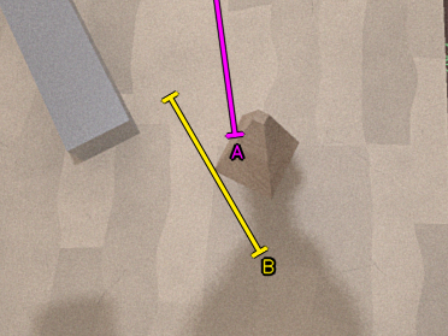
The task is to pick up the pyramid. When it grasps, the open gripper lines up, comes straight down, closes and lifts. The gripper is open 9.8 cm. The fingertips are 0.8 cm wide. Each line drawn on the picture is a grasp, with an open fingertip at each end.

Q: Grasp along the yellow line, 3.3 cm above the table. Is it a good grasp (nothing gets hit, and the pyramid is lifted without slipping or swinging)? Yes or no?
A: No
